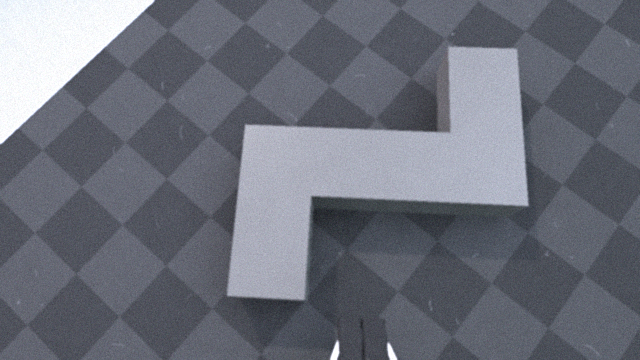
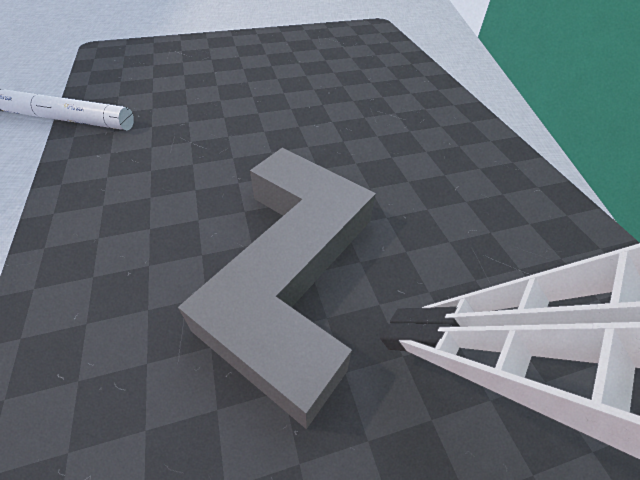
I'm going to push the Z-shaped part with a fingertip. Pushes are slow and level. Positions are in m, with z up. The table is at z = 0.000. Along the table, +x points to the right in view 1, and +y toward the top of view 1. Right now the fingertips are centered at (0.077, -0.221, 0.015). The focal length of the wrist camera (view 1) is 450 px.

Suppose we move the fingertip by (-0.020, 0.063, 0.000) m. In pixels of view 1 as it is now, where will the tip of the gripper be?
(308, 159)

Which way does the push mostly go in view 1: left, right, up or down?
up

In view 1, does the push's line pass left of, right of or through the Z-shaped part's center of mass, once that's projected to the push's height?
Left of it

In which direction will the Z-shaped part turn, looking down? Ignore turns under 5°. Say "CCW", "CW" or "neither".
CW
